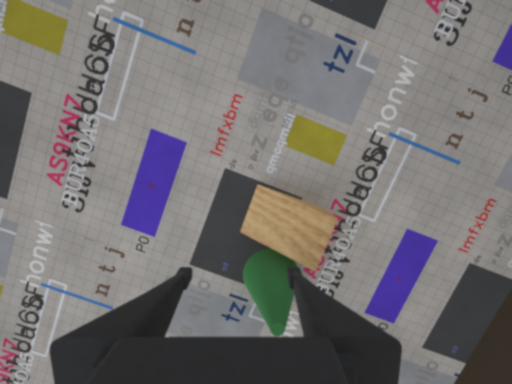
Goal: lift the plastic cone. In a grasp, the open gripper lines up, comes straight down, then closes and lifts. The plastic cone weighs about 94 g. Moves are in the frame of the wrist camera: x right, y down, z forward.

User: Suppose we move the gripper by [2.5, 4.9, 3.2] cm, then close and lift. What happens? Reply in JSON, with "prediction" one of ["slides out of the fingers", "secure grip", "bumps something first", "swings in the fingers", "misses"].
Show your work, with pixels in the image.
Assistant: Open fingertips: [234, 319] and [313, 319]
Their height above the table: 7.6 cm
Way in: clear.
The fingers overlap it by 0.9 cm from their tips.
Width at the pads: 1.6 cm
Once gripped, the pads press on it about 15° from head-on.
Weight: about 94 g
Center of mass: [272, 287], 0.1 cm horizontally from the middle of where it's gripped
The pads can hold that.
Answer: {"prediction": "secure grip"}
